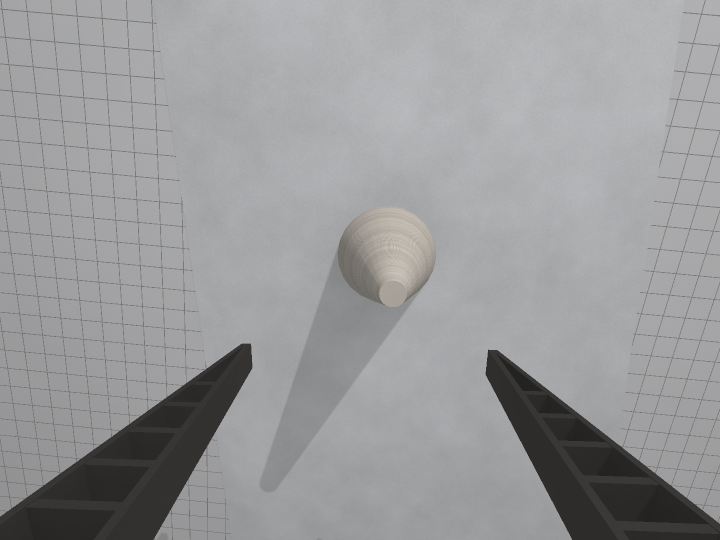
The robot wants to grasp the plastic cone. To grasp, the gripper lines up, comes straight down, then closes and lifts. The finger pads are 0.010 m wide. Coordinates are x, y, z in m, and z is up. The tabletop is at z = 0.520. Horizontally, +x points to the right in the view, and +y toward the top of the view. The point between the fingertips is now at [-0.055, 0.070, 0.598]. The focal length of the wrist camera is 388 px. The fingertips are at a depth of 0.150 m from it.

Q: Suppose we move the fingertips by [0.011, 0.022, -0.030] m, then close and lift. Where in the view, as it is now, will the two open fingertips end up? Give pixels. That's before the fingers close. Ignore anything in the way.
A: [292, 280] and [496, 284]

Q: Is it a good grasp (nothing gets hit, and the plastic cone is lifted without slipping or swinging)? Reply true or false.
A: true

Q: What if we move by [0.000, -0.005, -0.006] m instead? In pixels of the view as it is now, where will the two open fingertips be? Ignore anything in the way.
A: [257, 358] and [481, 364]

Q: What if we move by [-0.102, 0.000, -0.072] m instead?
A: [115, 295] and [271, 299]

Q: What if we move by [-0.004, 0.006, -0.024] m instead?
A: [257, 317] and [463, 323]
